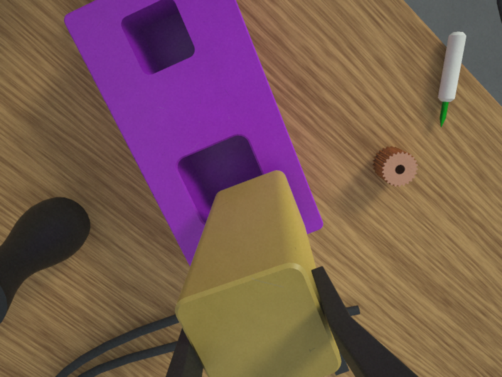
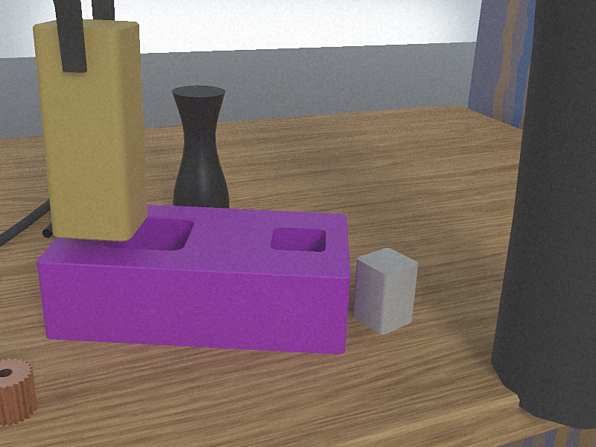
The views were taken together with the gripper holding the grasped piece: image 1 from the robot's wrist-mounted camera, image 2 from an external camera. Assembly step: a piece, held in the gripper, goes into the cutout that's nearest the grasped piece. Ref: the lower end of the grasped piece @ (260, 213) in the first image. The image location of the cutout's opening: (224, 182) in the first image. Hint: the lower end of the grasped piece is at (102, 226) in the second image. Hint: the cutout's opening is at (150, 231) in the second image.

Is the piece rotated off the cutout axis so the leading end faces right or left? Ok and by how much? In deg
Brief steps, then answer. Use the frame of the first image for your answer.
Leading end at (260, 213)
50 mm back along its center line: (260, 253)
If it were straight, that would be at (264, 252)
The difference has a component of 3.9 px left
At about 2.26 px/mm, that's 3.9 / 2.26 = 1.7 mm
Its back end leans asin(1.7 / 50) = 2° that way, so its leading end points right
Answer: 2 degrees right

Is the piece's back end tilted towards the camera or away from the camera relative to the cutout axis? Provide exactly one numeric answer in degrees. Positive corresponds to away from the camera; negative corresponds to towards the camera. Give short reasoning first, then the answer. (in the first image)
If it were straight, the piece would be seen about 20° from end-on
It's seen about 21° from end-on
Its back end leans 21 - 20 = 1° away from the camera, so its leading end points towards the camera
Answer: 1

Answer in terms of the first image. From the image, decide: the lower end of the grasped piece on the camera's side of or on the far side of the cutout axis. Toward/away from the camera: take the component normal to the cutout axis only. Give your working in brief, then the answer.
The first image: leading end at (260, 213), cutout at (224, 182)
The second image: leading end at (102, 226), cutout at (150, 231)
Let g be the gap along the axis, d the offset away from the first image's camera, and s the offset to the right in the first image
s ≈ 21.4 mm
In the first image it looks 12.9 mm out along the axis: 0.27 g + 0.95 d - 0.17 s = 12.9
In the second image it looks 4.5 mm out along the axis: 0.91 g + 0.26 d - 0.31 s = 4.5
Solving: g = 7.9 mm, d = 15.2 mm
Answer: far side

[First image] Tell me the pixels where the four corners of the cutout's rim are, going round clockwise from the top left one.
(173, 162), (244, 132), (273, 201), (205, 228)

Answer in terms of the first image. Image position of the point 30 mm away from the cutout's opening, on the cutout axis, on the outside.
(220, 198)

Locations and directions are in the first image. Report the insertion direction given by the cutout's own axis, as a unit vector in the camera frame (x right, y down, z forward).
[-0.01, -0.28, 0.96]

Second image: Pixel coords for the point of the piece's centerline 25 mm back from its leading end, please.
(99, 182)

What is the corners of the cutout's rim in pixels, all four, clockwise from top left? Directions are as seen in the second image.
(122, 215), (195, 218), (181, 250), (100, 246)

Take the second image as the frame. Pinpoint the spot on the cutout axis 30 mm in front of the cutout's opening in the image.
(147, 181)

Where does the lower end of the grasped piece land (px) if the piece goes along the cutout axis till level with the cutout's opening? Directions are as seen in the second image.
(103, 239)

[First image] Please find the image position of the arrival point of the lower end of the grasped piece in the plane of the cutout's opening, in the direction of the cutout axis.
(260, 208)

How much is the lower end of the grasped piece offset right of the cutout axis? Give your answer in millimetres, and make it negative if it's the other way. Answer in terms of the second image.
-25.7
